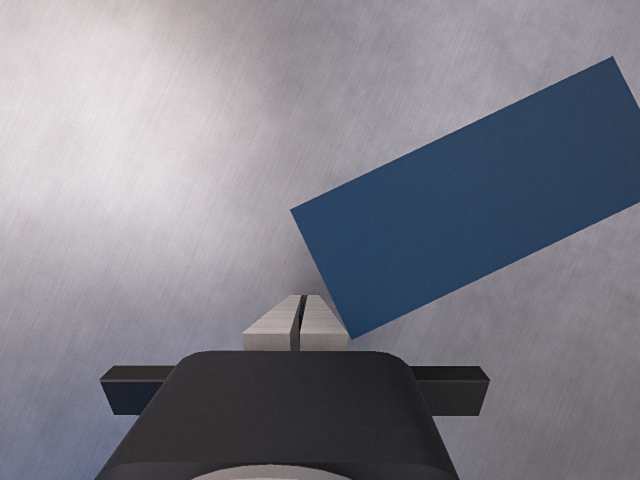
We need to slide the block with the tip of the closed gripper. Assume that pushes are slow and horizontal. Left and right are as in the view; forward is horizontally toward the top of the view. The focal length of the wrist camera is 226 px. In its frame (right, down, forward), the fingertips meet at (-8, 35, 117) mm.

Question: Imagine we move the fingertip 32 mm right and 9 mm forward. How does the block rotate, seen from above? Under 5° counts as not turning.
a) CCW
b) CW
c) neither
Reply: a
